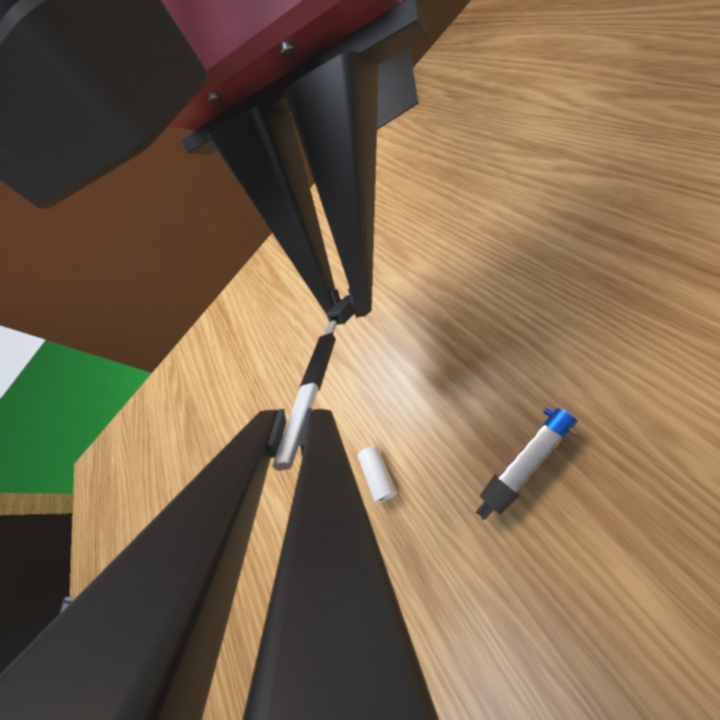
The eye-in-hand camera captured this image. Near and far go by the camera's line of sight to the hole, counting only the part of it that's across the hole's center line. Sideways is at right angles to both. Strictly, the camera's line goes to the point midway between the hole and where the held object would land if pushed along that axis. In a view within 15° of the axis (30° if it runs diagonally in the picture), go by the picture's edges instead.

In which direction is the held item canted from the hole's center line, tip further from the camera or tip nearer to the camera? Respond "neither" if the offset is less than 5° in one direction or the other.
Further

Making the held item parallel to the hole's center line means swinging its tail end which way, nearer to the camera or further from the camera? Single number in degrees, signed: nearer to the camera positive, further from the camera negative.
-9

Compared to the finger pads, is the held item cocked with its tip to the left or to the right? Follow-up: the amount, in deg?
7° right

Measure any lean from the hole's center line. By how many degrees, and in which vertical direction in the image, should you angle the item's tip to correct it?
13° down

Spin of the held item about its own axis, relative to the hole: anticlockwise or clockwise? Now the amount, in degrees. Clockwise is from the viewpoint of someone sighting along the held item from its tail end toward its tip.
Hard to tell from this view: somewhere between 12° clockwise and 23° anticlockwise. I'd look again from closer, or from another side.

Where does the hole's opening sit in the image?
(334, 319)

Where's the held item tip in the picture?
(332, 323)

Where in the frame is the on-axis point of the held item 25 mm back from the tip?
(321, 355)

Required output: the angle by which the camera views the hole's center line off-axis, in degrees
37

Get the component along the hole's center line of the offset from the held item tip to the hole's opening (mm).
6

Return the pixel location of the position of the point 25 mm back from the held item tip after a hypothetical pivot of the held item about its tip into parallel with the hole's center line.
(304, 351)

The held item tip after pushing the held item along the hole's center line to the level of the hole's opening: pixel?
(338, 318)
